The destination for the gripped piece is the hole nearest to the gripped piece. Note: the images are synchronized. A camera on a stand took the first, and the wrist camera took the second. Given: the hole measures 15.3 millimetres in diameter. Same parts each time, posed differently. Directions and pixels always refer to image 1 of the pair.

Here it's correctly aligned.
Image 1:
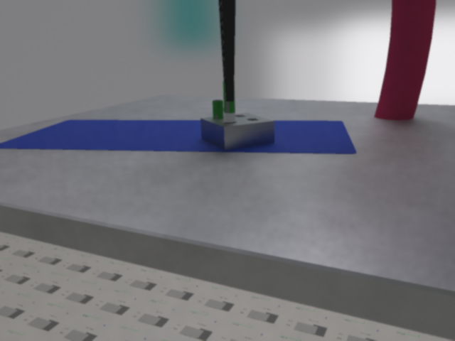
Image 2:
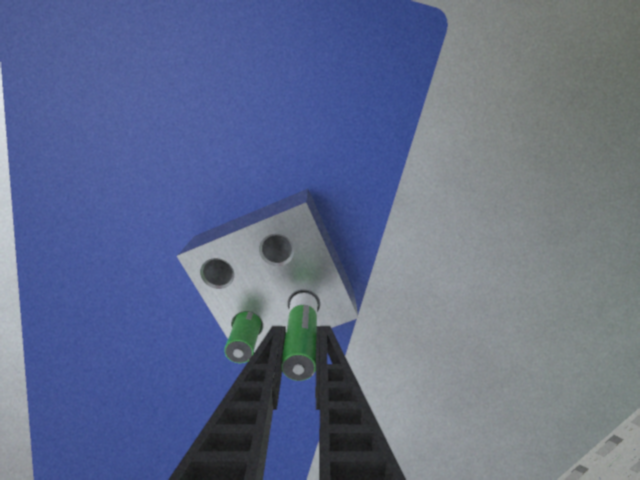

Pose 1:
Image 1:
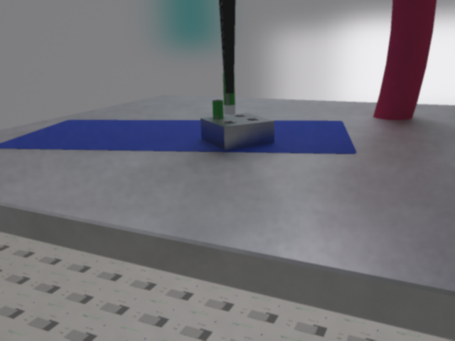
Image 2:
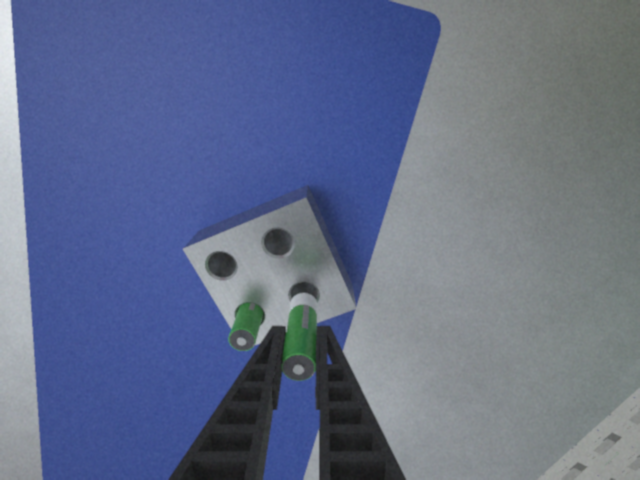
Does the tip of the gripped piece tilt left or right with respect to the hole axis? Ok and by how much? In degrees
0.0°

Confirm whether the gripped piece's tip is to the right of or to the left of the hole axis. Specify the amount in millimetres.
0 mm

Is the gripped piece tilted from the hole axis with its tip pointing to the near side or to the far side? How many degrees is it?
0.0°

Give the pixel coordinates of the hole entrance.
[229, 122]

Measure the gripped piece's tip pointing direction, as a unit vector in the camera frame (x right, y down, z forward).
[0.03, 0.96, 0.29]

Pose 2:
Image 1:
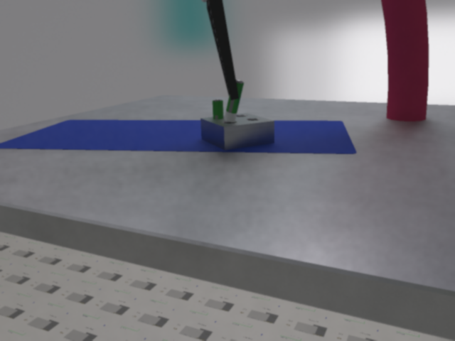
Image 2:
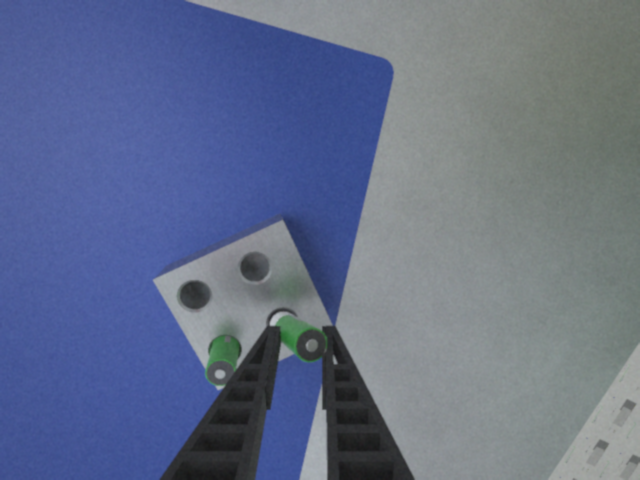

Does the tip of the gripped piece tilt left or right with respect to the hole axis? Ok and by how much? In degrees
13.6° left

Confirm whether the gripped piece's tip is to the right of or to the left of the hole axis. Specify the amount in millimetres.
0 mm

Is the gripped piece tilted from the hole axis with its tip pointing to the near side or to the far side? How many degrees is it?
10.6° to the far side

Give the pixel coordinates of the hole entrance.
[229, 122]

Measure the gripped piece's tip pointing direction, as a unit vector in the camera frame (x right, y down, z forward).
[-0.21, 0.87, 0.45]
